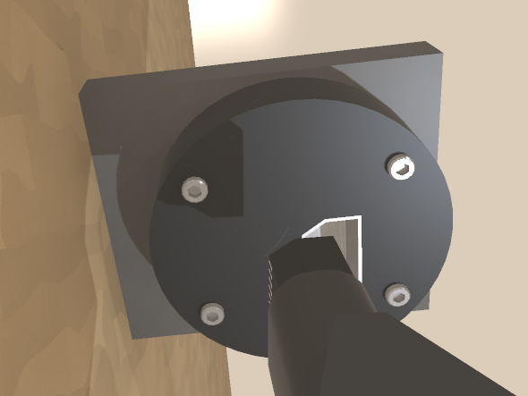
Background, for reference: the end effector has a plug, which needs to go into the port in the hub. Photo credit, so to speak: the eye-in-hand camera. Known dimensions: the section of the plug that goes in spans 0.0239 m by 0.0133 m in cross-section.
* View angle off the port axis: 36°
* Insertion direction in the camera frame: [-0.02, -0.43, 0.90]
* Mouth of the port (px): (332, 260)

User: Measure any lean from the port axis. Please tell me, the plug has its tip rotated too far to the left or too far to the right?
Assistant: Too far to the left.

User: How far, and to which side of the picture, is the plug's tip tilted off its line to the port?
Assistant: 3° to the left
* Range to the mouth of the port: 16.5 cm

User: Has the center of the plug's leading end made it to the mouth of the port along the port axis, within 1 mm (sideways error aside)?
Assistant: No

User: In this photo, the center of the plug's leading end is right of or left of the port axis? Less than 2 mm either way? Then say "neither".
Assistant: Left

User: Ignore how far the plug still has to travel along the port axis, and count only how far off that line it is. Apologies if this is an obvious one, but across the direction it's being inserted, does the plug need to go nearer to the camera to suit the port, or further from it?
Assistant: further

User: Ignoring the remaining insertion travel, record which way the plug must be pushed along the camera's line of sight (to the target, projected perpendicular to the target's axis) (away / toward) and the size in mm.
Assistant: Away, 18 mm
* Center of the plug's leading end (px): (299, 285)

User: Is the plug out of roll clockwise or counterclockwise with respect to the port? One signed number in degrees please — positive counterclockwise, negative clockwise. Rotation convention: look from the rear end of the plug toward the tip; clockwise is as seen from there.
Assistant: -4
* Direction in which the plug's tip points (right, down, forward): [-0.08, -0.41, 0.91]
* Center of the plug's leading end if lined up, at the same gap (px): (360, 337)
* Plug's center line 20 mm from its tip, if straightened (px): (316, 351)
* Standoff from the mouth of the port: 31 mm
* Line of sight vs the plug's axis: 37°
